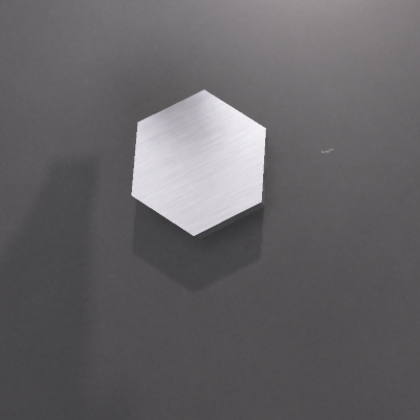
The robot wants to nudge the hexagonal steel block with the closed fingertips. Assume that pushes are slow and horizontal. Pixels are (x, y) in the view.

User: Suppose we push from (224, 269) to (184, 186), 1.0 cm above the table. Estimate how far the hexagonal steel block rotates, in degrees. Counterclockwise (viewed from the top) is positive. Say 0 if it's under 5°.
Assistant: -28

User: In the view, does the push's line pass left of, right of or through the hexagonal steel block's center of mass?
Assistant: Left of it

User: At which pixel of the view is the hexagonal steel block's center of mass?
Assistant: (202, 165)

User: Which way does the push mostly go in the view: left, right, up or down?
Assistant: up
